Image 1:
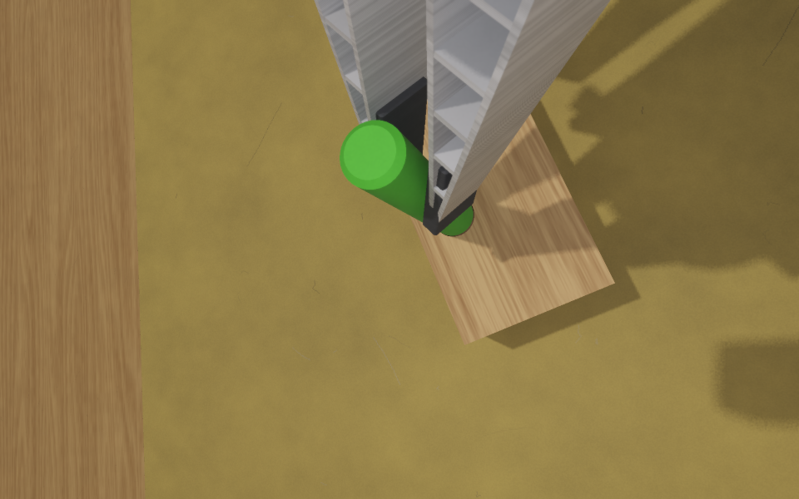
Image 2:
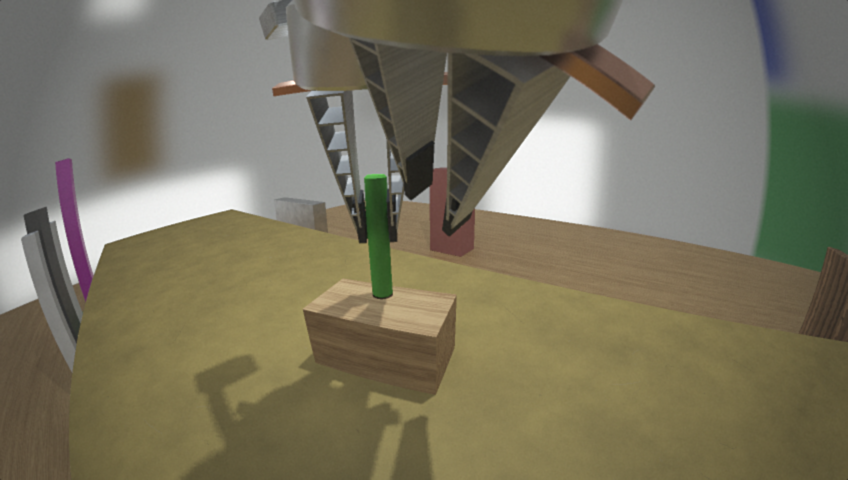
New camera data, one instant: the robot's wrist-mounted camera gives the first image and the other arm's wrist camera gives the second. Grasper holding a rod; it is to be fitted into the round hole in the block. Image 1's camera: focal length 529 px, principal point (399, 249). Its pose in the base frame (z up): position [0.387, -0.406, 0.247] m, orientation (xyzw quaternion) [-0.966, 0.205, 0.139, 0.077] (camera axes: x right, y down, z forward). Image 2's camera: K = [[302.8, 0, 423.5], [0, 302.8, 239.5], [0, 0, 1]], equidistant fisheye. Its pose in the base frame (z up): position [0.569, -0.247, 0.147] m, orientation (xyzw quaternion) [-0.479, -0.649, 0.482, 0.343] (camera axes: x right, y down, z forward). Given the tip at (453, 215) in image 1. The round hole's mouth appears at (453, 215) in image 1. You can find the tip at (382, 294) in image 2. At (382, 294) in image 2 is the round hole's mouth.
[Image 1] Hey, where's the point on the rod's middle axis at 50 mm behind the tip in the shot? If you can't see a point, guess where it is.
(423, 193)
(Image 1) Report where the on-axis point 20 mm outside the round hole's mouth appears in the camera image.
(443, 208)
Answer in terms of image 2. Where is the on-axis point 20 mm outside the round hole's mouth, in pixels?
(381, 273)
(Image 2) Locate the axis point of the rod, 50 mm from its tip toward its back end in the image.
(378, 239)
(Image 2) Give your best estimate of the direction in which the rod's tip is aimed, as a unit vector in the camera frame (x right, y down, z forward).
[0.02, 0.95, 0.30]
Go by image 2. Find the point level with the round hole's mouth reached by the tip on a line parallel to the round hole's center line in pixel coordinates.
(382, 294)
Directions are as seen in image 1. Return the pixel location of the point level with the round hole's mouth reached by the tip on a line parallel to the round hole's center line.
(453, 215)
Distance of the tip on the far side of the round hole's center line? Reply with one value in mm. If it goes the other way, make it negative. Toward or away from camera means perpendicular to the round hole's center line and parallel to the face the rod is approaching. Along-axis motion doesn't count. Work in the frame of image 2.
0
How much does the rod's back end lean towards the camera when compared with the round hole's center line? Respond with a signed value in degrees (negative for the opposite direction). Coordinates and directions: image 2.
0
